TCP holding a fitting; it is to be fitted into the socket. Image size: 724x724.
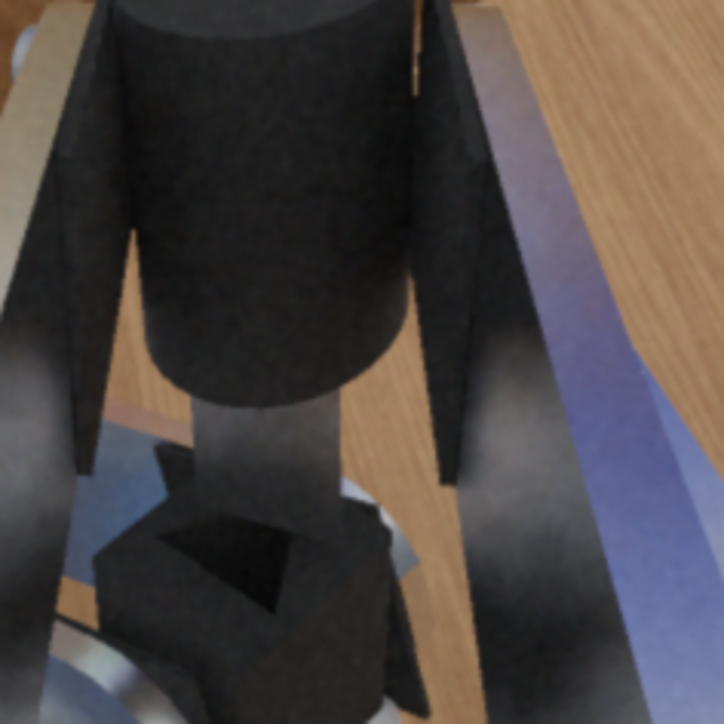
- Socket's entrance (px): [243, 546]
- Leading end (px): [284, 496]
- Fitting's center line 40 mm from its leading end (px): [268, 53]
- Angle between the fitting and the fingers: 89°
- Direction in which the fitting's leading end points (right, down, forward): [0.07, 0.85, 0.52]
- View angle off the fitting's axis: 46°
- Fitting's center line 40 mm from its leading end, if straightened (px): [285, 51]
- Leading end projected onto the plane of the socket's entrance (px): [284, 509]
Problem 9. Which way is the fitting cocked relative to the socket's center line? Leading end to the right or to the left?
Right
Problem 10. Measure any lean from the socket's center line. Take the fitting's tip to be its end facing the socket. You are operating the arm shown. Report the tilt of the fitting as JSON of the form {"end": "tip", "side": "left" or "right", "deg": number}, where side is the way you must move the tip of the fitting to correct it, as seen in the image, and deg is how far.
{"end": "tip", "side": "left", "deg": 2}
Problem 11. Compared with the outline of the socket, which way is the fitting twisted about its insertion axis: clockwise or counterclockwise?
It's twisted counterclockwise.
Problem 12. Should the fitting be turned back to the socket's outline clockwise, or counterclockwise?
clockwise
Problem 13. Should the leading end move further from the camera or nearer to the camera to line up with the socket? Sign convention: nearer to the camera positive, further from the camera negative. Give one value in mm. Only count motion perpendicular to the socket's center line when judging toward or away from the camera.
4.1
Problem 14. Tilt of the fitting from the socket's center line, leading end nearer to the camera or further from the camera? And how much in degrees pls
0°
